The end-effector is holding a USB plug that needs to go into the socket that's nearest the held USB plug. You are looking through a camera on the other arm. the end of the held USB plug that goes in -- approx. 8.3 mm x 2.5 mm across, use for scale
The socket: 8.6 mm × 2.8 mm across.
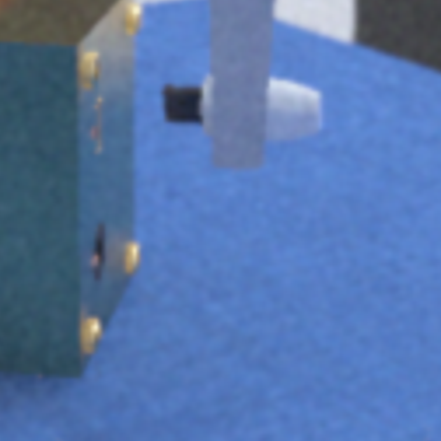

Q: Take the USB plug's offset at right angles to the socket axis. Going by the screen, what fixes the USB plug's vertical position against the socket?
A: Bring it lower
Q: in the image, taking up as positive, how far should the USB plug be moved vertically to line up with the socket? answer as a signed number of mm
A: -4.4 mm
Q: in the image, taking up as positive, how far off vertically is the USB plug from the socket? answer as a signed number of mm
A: +4.4 mm
